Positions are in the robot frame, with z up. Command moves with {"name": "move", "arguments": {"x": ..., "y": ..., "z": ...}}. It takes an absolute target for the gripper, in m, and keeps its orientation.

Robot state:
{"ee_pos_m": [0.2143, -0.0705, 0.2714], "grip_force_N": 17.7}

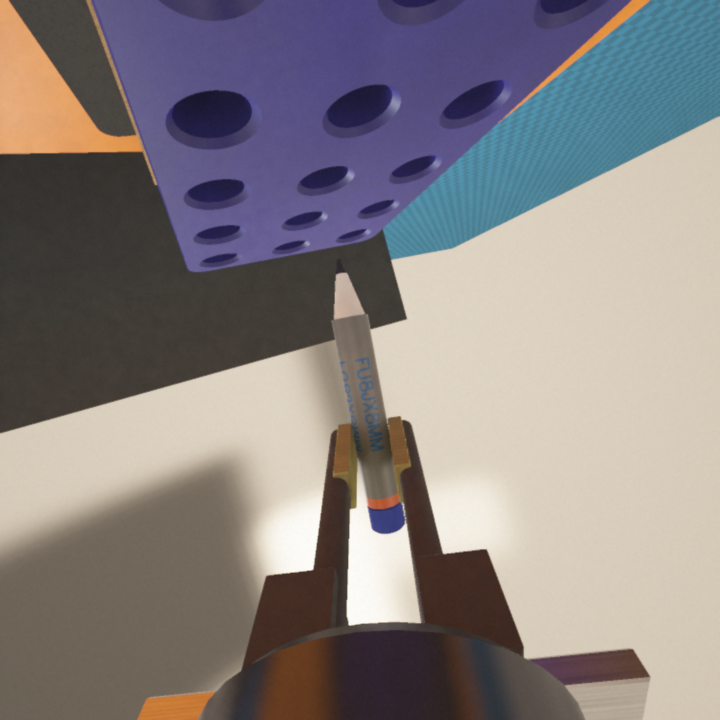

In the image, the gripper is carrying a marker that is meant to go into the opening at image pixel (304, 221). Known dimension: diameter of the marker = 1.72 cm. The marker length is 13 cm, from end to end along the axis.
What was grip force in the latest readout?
17.7 N
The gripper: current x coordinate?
0.2143
